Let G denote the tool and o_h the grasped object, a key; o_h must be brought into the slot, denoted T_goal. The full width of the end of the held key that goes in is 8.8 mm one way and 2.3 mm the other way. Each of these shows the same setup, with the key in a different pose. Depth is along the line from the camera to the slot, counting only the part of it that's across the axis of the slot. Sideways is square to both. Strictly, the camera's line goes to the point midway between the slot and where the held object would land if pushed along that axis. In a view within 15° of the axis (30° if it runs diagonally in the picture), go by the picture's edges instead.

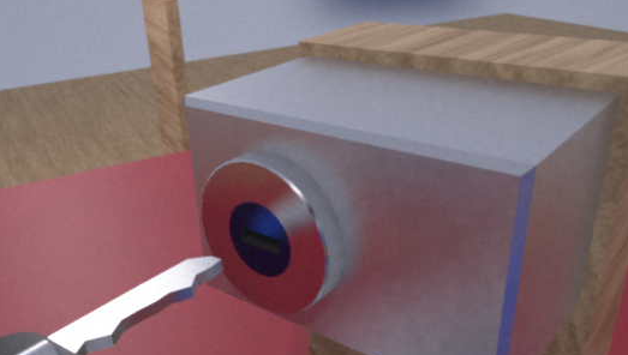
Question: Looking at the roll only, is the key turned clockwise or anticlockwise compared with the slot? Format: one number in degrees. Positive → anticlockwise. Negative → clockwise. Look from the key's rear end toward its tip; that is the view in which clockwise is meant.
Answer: +4

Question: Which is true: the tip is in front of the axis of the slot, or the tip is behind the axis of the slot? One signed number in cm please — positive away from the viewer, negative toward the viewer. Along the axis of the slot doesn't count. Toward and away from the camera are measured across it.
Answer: +0.6

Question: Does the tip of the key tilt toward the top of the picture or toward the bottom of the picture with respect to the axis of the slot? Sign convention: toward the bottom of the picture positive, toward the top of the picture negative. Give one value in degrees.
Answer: 0

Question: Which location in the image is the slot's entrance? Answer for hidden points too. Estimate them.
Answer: x=259, y=240

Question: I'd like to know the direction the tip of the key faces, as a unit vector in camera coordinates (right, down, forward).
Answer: [0.64, -0.39, 0.66]

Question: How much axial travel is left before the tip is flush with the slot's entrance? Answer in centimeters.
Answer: 0.6 cm

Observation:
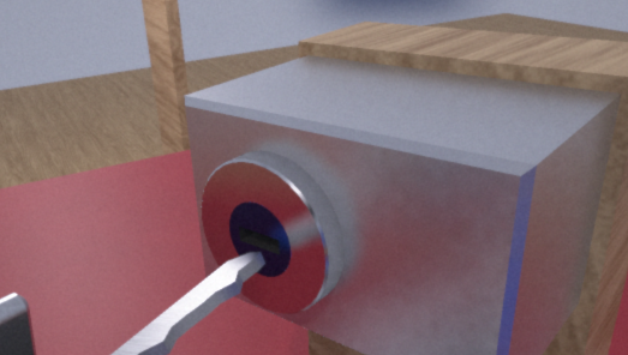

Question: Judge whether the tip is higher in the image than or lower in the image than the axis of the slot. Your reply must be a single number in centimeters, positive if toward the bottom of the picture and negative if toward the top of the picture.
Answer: +0.3

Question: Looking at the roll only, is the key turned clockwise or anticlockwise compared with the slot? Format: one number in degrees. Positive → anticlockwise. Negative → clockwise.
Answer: +19

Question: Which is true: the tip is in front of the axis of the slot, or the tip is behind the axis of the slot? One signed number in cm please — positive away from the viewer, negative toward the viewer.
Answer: -0.1

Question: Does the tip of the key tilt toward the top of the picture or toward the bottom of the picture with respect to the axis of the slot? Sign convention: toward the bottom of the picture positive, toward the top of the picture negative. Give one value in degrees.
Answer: -6

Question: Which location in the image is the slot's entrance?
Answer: x=259, y=240

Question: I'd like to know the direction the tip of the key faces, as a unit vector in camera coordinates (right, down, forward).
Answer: [0.59, -0.49, 0.64]

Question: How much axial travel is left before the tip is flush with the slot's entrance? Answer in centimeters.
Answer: 0.3 cm

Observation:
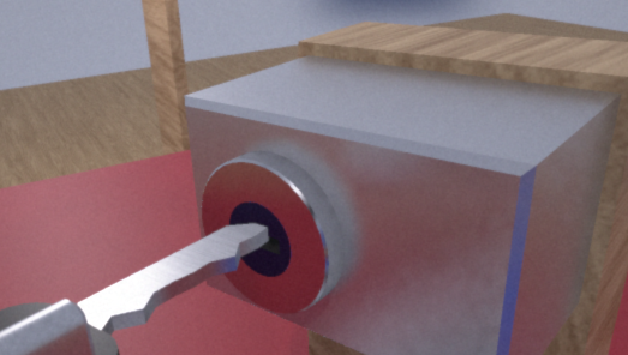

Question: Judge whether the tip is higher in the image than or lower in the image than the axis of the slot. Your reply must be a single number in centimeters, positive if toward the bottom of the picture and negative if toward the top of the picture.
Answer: -0.1

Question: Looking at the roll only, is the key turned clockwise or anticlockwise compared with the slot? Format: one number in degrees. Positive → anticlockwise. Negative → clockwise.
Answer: +2

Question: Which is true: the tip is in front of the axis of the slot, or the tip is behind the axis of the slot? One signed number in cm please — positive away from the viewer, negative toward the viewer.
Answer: -1.3

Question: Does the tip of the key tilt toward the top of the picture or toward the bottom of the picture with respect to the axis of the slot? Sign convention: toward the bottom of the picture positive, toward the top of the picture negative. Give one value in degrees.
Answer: +1

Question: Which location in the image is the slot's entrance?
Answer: x=259, y=240

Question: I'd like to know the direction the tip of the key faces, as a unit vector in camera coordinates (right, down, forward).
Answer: [0.64, -0.37, 0.67]

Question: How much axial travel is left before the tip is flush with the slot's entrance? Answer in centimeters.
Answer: 1.0 cm

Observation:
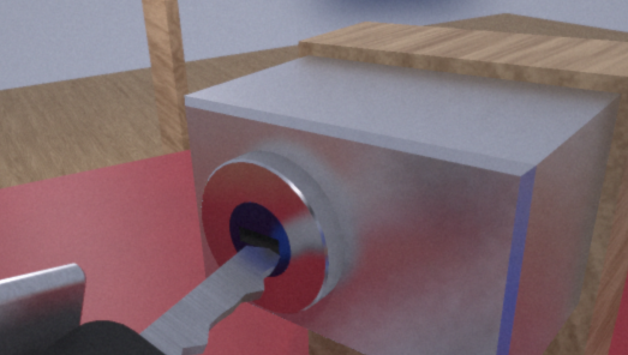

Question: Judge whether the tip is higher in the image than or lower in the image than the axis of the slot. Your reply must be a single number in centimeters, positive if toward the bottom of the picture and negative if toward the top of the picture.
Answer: +0.4

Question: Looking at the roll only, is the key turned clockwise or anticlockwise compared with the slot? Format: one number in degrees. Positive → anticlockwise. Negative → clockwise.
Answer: -26

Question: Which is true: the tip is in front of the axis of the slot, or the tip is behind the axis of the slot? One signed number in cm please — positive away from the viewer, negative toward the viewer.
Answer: -0.1

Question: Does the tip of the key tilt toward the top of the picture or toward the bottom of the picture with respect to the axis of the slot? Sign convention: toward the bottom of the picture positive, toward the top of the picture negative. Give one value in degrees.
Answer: -6

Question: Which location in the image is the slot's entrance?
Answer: x=259, y=240

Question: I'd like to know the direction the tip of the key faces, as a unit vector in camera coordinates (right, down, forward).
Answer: [0.48, -0.42, 0.77]

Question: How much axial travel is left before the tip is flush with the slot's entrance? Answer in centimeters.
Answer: 0.0 cm

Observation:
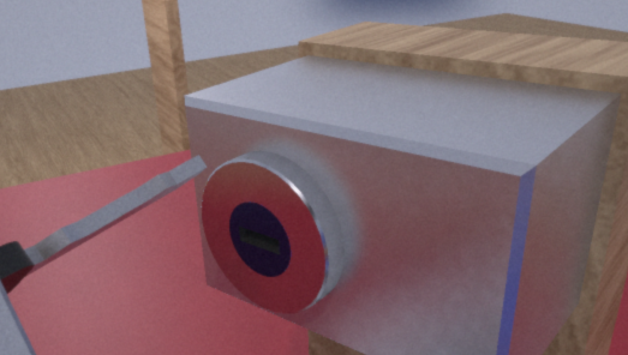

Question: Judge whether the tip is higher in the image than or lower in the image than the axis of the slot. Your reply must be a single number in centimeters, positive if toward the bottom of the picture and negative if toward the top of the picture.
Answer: -1.6

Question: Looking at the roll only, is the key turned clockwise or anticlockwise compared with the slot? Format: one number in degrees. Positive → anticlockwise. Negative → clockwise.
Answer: +37

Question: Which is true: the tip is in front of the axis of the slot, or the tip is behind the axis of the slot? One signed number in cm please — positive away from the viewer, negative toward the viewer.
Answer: -0.9

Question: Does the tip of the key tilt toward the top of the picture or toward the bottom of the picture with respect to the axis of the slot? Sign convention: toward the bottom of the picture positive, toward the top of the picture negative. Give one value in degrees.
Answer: -5

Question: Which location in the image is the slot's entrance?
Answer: x=259, y=240

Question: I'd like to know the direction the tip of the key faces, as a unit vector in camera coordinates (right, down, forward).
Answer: [0.63, -0.47, 0.61]

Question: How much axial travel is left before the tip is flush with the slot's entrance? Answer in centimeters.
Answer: 1.2 cm

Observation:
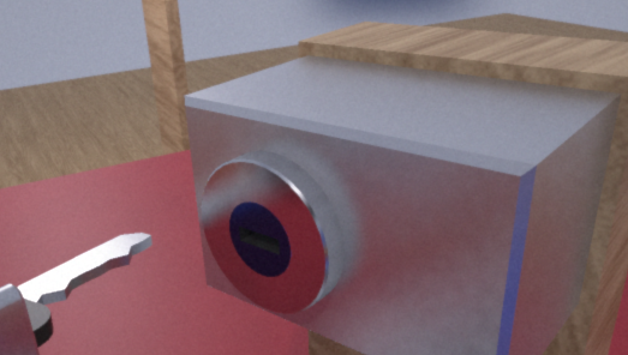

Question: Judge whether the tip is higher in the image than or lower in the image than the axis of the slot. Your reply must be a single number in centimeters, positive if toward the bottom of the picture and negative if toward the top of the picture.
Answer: -1.1

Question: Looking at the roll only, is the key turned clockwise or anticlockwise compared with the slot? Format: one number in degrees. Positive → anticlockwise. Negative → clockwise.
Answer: +1

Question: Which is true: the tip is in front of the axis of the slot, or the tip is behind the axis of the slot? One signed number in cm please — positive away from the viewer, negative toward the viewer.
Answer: +3.1

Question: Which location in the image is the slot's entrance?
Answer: x=259, y=240

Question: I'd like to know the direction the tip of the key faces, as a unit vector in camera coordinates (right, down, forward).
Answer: [0.51, -0.35, 0.78]

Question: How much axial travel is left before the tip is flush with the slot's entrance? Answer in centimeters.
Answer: 0.2 cm

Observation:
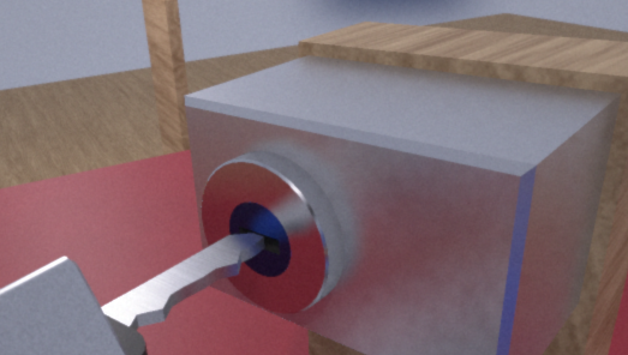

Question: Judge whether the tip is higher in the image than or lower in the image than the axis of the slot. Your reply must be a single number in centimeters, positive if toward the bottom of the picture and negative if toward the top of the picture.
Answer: 0.0

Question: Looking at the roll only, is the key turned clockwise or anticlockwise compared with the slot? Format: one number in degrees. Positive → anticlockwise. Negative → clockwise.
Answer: 0

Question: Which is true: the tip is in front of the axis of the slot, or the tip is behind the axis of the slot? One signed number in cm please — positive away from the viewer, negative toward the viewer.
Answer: 0.0

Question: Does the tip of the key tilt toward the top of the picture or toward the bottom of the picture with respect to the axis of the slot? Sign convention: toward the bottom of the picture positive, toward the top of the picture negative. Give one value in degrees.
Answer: 0

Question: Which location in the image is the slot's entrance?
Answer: x=259, y=240

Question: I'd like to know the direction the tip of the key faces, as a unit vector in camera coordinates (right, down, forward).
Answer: [0.63, -0.39, 0.67]

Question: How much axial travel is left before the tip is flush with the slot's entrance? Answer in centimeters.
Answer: 0.0 cm

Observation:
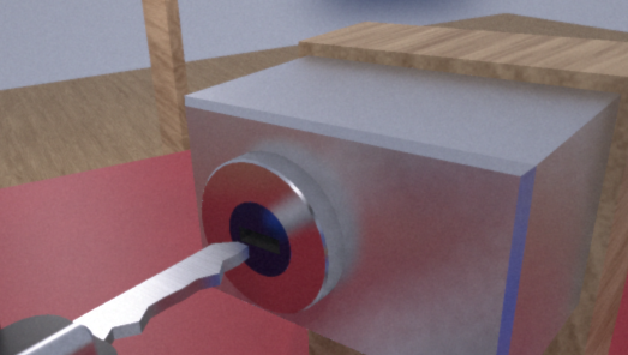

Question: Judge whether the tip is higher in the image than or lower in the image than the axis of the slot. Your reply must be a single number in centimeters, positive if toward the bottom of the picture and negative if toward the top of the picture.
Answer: 0.0

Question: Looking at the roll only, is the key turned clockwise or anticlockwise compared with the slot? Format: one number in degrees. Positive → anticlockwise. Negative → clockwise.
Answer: 0

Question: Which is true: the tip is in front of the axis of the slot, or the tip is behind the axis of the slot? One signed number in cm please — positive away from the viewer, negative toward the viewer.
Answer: 0.0

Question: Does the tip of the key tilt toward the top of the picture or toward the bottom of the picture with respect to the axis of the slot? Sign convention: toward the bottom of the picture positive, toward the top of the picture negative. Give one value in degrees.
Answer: 0

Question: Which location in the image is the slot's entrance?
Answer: x=259, y=240

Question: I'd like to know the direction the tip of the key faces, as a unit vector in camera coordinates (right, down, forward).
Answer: [0.64, -0.39, 0.66]

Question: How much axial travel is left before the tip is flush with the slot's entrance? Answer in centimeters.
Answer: 0.4 cm
